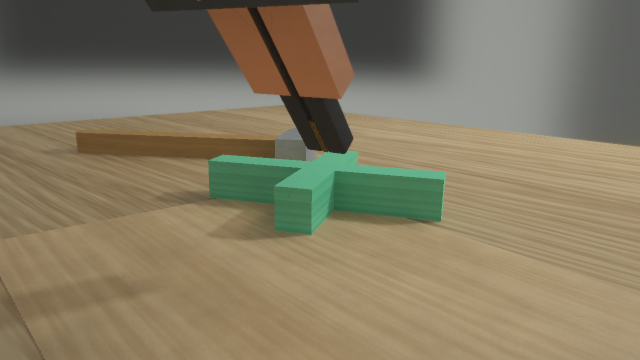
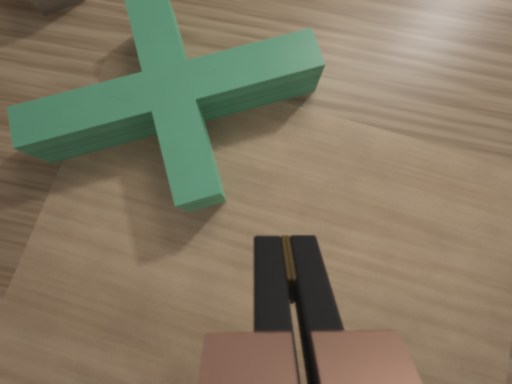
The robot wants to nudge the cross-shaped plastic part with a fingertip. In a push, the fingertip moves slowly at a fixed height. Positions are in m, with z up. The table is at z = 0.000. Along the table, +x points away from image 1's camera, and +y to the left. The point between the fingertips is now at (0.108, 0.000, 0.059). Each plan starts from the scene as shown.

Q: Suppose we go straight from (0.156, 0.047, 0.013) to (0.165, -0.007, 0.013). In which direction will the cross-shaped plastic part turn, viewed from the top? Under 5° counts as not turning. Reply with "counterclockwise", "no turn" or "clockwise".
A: counterclockwise

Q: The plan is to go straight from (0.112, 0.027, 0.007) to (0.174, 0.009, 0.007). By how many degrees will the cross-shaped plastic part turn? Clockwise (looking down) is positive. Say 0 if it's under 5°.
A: 0

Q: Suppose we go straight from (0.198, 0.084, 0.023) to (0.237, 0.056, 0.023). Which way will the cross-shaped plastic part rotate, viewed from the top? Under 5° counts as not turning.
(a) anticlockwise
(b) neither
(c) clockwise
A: c

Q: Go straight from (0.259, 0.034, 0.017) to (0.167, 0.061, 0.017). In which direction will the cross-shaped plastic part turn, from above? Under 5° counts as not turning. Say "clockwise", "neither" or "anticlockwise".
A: anticlockwise

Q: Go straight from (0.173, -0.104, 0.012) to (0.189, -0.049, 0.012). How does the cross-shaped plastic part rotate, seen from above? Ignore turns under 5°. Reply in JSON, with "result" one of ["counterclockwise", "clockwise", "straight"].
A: {"result": "straight"}

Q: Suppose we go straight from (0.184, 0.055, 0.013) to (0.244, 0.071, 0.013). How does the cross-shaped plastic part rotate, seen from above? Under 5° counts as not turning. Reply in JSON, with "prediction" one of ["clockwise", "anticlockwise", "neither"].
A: {"prediction": "clockwise"}
